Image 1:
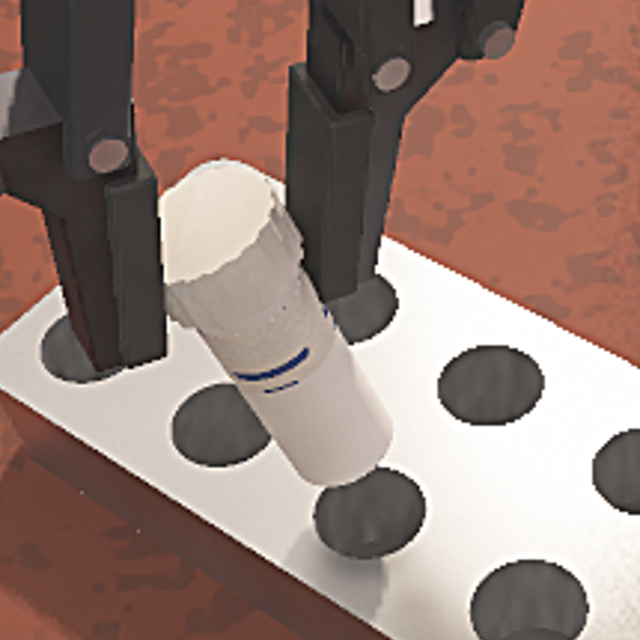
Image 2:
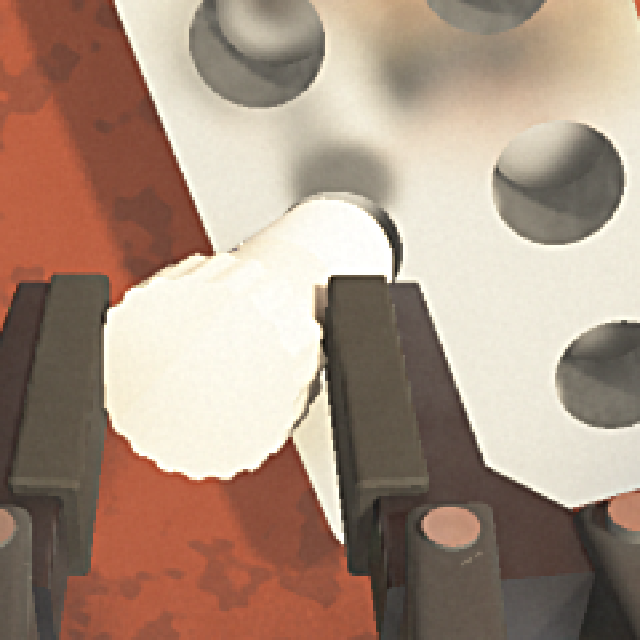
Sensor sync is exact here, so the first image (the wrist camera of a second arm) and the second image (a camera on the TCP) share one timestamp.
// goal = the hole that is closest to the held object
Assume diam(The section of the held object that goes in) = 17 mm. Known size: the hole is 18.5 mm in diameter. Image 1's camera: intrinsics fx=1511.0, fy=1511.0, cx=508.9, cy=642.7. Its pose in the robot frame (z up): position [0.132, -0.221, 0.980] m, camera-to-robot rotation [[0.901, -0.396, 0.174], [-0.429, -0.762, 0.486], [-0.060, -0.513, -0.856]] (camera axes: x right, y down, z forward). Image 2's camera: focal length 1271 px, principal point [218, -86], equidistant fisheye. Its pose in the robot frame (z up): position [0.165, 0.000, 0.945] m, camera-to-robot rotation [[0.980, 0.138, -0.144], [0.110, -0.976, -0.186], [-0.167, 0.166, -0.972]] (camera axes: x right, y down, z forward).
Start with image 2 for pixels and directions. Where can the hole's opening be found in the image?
[336, 252]

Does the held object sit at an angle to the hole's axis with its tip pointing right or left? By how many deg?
13 deg right

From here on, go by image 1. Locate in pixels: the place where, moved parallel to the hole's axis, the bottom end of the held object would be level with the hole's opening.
[357, 493]

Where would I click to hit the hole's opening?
[369, 511]

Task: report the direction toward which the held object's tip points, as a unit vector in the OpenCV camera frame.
[0.32, 0.52, 0.80]

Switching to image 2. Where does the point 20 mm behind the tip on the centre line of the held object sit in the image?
[282, 303]

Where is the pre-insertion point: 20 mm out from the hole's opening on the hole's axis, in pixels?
[323, 317]

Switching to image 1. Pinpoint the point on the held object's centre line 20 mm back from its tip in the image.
[290, 361]

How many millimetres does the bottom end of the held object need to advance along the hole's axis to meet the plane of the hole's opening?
12.2 mm

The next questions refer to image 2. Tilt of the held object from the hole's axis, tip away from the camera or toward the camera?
Away

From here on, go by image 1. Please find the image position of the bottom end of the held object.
[345, 446]

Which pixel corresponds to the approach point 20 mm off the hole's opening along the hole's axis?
[351, 433]

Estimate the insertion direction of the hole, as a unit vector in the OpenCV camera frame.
[0.06, 0.51, 0.86]

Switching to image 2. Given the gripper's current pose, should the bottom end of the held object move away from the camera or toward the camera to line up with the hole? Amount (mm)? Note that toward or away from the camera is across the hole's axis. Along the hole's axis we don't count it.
4.3 mm away

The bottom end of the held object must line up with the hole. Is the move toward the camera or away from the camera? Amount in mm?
4.3 mm away

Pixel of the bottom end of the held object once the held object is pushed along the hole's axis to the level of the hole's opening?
[338, 223]

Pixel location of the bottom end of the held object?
[330, 260]
